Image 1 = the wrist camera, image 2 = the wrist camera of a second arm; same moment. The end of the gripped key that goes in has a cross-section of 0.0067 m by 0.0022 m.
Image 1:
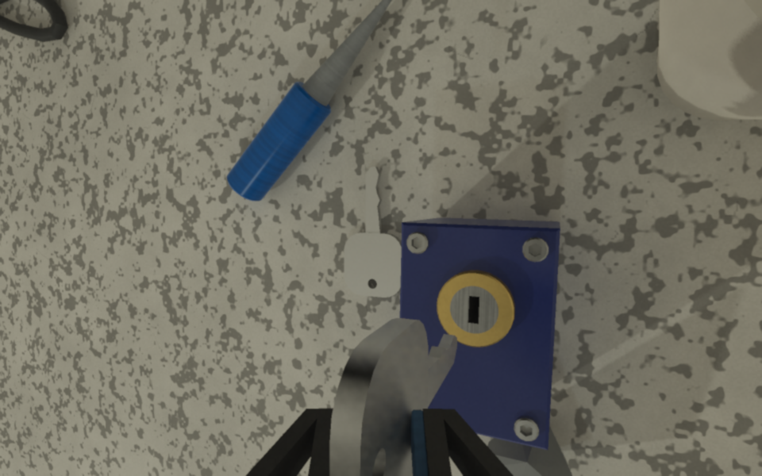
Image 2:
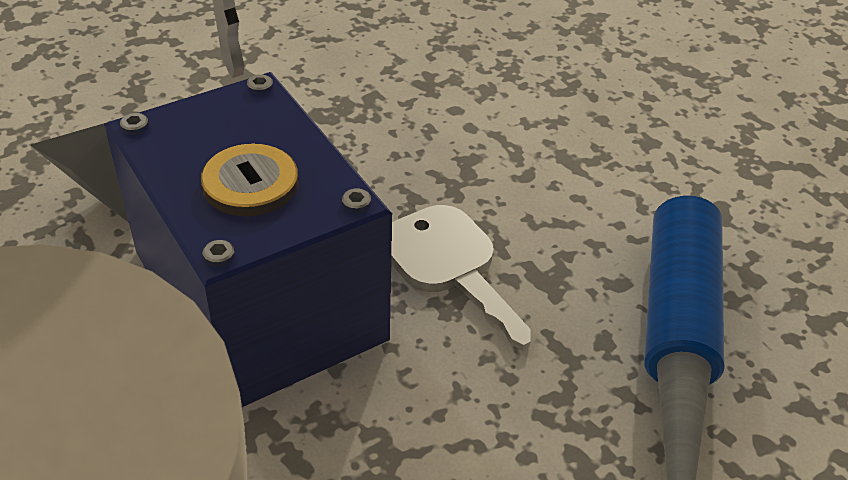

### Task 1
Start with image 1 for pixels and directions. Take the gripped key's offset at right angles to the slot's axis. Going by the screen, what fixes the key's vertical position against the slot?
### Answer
Bring it higher
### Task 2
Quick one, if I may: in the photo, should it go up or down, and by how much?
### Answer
Up, 1.0 mm
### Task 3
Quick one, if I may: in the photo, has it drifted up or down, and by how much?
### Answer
Down, 1.0 mm
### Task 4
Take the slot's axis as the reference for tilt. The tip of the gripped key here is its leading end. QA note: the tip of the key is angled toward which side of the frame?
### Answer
Left
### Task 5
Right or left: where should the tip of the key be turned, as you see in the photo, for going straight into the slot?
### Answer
right
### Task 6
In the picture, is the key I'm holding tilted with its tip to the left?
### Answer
Yes
